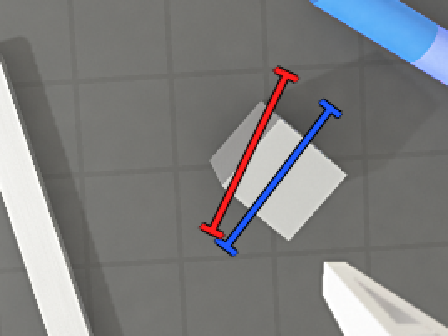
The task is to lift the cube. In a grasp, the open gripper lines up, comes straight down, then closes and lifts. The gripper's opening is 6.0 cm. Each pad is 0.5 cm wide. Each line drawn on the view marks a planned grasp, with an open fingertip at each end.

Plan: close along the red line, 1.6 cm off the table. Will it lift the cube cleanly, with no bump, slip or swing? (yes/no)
yes
